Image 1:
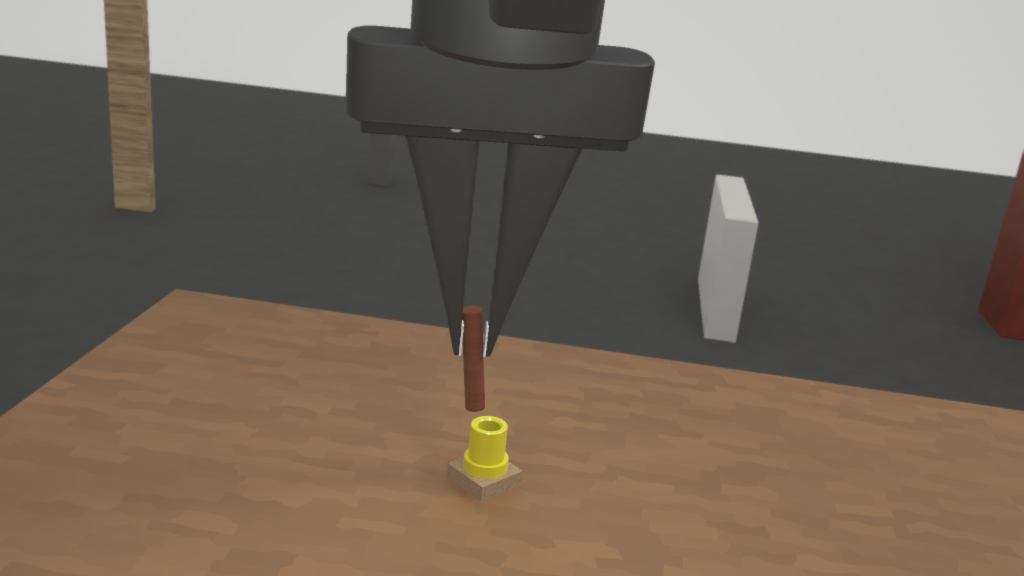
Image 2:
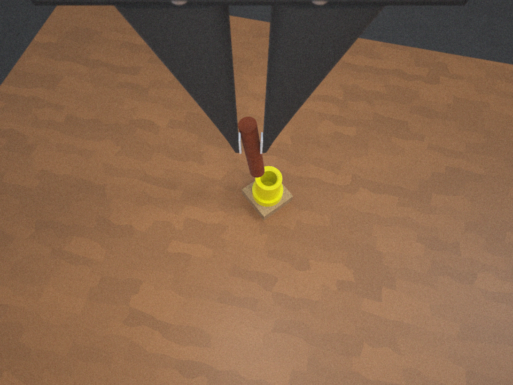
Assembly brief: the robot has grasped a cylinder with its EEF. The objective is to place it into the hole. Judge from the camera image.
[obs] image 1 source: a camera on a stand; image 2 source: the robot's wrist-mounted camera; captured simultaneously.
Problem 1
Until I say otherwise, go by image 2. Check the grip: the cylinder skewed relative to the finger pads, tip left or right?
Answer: right

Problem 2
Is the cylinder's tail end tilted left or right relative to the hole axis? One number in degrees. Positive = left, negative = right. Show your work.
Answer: Tip at (257, 170)
50 mm back along its center line: (247, 125)
If it were straight, that would be at (258, 124)
The difference has a component of 10.6 px left
At about 1.96 px/mm, that's 10.6 / 1.96 = 5.4 mm
Its tail end leans asin(5.4 / 50) = 6° that way, so its tip points right
=> 6

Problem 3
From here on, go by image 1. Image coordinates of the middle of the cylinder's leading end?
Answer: (475, 407)

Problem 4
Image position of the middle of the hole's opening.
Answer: (489, 424)

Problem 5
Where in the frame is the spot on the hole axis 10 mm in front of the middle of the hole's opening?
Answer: (491, 406)

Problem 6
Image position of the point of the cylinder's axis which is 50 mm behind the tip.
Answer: (471, 312)

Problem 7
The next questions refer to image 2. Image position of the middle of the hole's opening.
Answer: (268, 177)

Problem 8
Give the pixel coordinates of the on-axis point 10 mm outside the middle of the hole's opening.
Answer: (269, 170)

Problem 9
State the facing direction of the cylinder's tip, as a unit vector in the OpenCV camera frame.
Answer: [0.11, 0.40, 0.91]

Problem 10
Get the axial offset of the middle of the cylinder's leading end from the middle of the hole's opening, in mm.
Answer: 9.3 mm

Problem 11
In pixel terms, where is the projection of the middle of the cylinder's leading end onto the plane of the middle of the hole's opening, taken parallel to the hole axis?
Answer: (257, 177)

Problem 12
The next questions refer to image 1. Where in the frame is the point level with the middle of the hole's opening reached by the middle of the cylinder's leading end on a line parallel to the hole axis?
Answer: (473, 423)
